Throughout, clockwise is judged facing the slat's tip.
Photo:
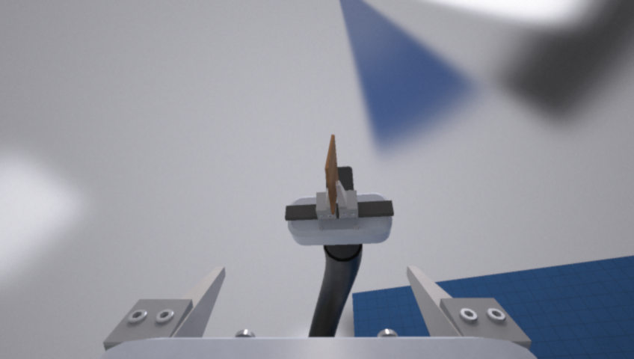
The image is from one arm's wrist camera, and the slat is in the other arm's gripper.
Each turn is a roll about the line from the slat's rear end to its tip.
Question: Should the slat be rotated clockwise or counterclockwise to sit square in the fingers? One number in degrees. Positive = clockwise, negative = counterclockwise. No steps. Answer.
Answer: -9
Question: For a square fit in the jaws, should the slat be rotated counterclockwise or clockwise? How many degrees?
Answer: Counterclockwise, 9°
